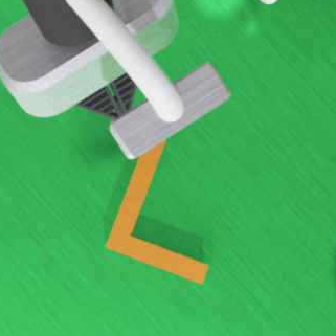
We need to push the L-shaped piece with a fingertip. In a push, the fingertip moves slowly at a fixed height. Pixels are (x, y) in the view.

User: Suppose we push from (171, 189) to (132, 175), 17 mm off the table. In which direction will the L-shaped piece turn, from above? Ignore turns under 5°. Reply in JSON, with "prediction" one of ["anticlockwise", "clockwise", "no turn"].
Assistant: {"prediction": "anticlockwise"}
